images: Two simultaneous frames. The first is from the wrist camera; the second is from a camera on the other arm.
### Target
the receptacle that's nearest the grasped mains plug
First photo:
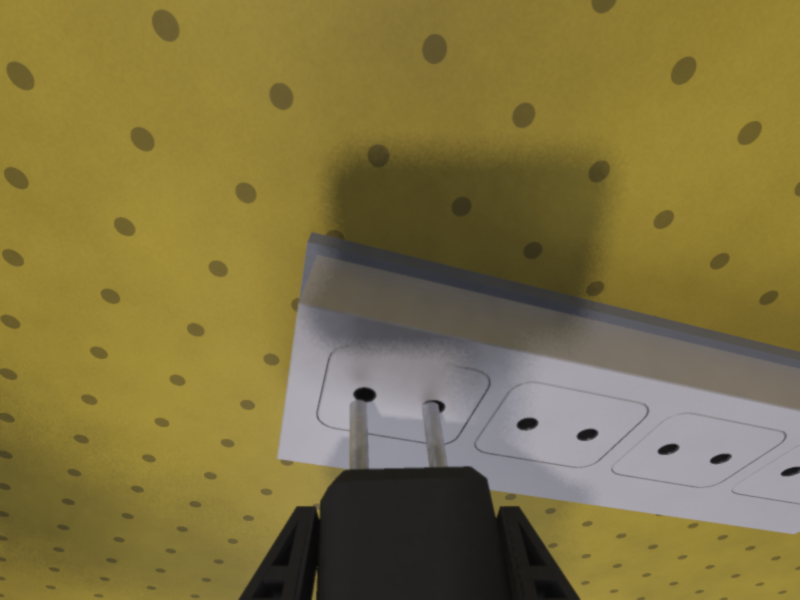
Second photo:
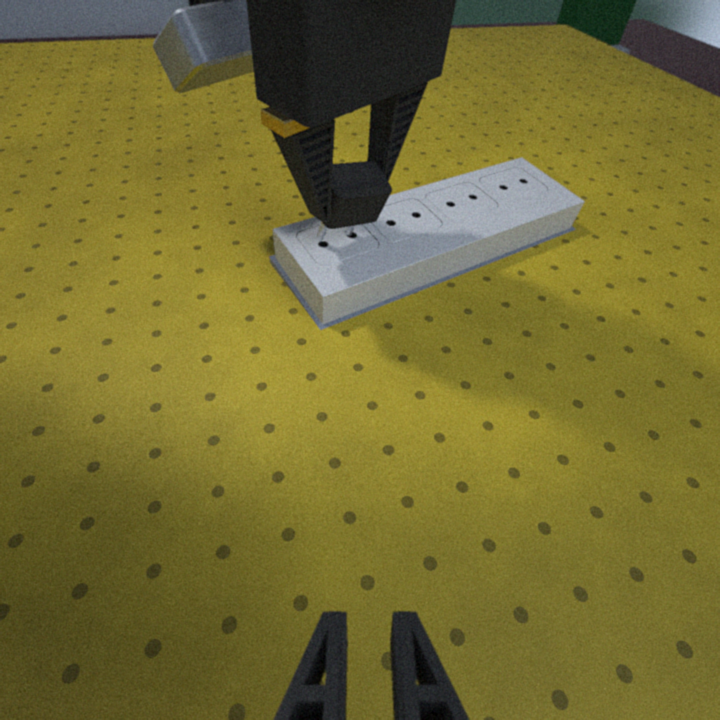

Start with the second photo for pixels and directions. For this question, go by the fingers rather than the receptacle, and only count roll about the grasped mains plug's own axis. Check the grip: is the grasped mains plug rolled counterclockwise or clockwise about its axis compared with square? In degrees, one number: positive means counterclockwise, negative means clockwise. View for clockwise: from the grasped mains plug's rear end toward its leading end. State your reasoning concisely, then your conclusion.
Across its leading end, its midline runs from [316, 238] to [350, 232]
Square in the fingers, that would run from [319, 242] to [347, 228]
So it's rolled about 16° clockwise
So: -16
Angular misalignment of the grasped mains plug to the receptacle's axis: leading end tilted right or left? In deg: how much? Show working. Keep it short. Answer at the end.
Leading end at [333, 235]
30 mm back along its center line: [350, 195]
If it were straight, that would be at [335, 187]
The difference has a component of 15.4 px right
At about 1.93 px/mm, that's 15.4 / 1.93 = 8.0 mm
Its rear end leans asin(8.0 / 30) = 15° that way, so its leading end points left
So: Left, 15 degrees
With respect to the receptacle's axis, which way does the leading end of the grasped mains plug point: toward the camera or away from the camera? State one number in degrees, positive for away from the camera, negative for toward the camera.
8
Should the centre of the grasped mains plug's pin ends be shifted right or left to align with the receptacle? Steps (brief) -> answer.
Leading end at [333, 235], receptacle at [337, 239]
Gap along the axis ≈ 2.3 mm
Pushed straight in, it lands at [333, 238]
Its miss has a component of 4.1 px left
Scale that way ≈ 1.74 px/mm
Offset = 4.1 / 1.74 = 2.4 mm
So: Right
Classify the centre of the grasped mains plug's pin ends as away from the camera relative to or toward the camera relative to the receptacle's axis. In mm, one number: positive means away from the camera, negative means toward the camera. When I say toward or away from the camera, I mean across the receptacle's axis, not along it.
0.4
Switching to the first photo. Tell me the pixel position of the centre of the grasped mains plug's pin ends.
[394, 403]
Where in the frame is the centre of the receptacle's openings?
[400, 401]
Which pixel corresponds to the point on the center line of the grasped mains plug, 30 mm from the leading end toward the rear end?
[406, 544]
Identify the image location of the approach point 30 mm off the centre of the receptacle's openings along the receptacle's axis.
[400, 525]
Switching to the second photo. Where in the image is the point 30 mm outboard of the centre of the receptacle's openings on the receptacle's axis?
[339, 192]
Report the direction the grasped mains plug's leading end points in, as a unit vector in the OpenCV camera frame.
[-0.34, 0.46, 0.82]
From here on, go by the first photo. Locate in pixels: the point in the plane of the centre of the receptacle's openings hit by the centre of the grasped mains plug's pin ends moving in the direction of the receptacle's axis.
[394, 396]
